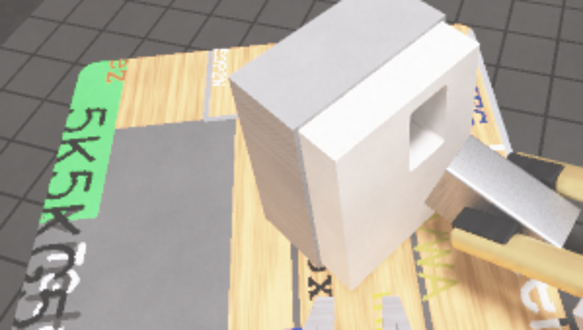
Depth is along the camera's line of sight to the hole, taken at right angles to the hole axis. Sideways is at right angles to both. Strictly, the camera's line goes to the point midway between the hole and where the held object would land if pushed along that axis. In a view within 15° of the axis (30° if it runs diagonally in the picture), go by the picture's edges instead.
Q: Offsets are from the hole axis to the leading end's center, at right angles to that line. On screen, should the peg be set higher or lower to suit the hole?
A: higher

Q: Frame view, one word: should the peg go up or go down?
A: up

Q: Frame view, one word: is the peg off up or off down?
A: down

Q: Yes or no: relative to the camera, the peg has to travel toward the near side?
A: Yes

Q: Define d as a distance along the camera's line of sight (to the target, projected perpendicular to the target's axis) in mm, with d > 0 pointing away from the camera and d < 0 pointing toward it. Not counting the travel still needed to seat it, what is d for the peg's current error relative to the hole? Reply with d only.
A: 11.2

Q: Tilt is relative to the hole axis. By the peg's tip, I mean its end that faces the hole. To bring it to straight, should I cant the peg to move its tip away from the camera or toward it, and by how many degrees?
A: Tip away from the camera, 21°
